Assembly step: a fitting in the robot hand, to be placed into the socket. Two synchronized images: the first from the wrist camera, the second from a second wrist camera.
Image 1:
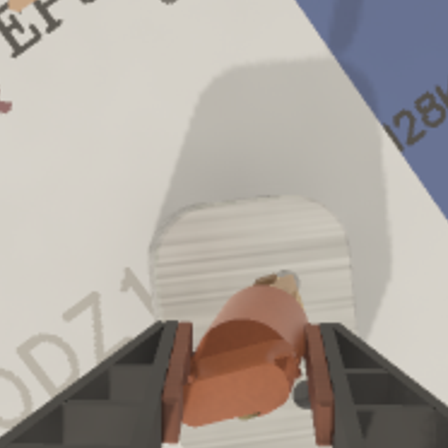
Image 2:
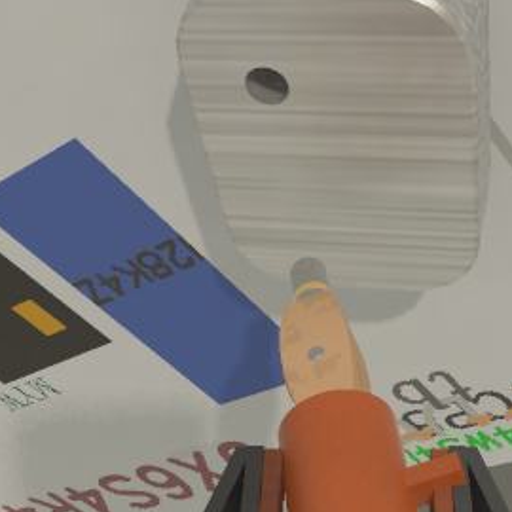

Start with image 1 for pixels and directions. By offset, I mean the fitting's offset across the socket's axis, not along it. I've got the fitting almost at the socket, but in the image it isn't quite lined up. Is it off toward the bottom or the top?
top
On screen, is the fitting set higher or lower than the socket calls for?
higher
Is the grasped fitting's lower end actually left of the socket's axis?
yes
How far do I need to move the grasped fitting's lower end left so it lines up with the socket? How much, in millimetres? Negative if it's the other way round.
-6.5
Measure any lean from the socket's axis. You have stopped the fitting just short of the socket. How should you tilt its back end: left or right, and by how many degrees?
Right, 18°
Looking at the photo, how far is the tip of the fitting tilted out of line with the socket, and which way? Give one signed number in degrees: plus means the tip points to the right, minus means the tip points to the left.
18°
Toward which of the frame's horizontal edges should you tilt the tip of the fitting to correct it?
Toward the bottom edge
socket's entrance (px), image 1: (307, 394)
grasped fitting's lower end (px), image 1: (286, 283)
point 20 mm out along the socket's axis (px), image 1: (332, 414)
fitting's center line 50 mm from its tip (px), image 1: (245, 367)
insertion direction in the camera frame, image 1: [-0.13, -0.07, 0.99]
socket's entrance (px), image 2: (266, 86)
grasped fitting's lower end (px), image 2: (308, 270)
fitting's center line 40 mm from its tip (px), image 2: (347, 487)
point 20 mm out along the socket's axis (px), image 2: (229, 193)
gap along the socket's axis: 10.5 mm
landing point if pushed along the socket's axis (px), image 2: (322, 218)
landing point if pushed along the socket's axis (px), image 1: (275, 278)
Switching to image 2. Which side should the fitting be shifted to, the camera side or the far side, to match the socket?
The camera side, 20.1 mm.
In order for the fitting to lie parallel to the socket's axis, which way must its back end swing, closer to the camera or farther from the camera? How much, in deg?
farther, 14°
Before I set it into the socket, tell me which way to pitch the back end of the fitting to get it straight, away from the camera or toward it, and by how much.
Away from the camera by 14°
